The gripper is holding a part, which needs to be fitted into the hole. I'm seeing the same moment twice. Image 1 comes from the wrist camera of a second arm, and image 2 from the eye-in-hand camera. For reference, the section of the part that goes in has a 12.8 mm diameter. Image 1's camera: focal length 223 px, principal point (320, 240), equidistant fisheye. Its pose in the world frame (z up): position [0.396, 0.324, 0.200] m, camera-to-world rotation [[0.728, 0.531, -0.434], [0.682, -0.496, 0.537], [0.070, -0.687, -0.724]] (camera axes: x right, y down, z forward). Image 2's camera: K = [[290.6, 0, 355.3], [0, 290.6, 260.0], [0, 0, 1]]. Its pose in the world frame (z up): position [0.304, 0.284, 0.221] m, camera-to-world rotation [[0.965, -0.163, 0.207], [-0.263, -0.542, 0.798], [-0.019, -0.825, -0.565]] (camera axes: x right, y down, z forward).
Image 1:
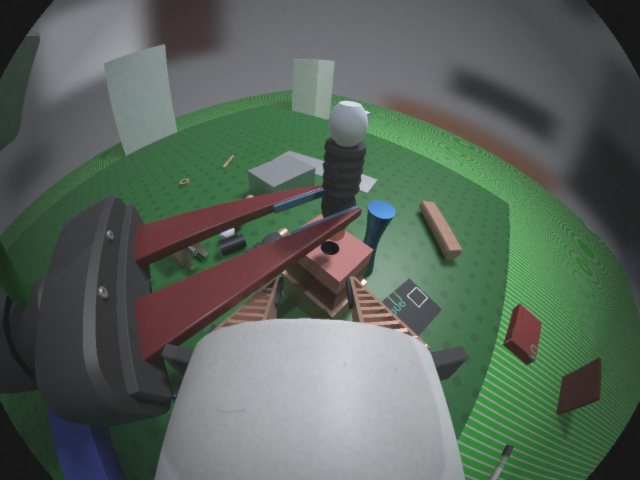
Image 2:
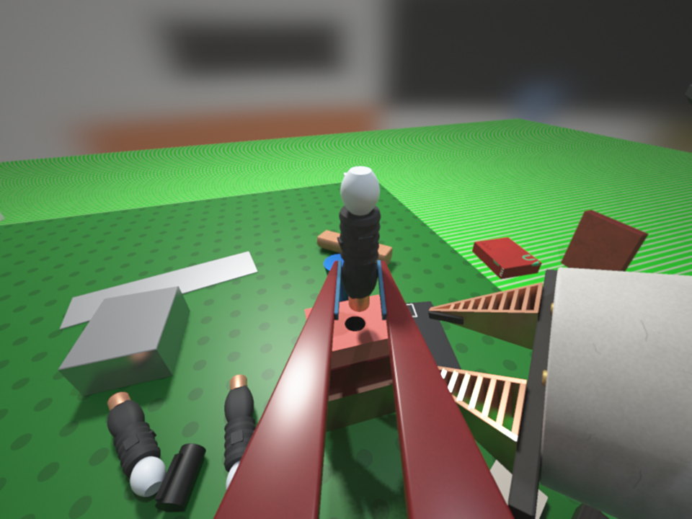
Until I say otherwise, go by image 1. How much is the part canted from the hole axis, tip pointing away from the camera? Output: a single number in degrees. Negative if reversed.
+3
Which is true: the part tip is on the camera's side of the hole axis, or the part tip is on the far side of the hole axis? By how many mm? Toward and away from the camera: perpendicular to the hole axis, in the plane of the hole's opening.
2.1 mm to the camera's side
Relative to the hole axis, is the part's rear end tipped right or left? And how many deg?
1° left
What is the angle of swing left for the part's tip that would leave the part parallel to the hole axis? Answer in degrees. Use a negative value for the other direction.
+1
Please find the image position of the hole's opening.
(329, 247)
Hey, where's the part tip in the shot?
(334, 234)
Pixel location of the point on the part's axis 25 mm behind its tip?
(338, 204)
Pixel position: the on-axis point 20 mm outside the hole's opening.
(333, 227)
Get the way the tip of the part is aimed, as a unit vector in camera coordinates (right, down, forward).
[-0.04, 0.66, 0.75]
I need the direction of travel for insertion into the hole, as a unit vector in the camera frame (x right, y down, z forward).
[-0.07, 0.69, 0.72]
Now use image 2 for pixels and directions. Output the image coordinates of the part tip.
(359, 304)
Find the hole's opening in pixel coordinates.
(355, 323)
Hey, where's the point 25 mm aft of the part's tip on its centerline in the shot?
(359, 272)
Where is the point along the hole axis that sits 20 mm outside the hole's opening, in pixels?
(354, 300)
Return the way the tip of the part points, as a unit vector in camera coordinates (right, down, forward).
[0.00, 0.80, 0.60]
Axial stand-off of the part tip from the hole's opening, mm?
16.4 mm
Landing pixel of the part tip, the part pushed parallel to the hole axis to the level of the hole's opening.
(359, 323)
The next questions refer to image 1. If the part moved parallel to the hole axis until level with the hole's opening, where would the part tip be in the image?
(332, 250)
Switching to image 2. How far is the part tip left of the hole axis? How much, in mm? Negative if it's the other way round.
-2.7
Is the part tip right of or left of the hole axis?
right
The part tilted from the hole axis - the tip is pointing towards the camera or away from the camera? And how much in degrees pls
3° away
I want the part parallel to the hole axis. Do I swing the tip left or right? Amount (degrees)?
1° right
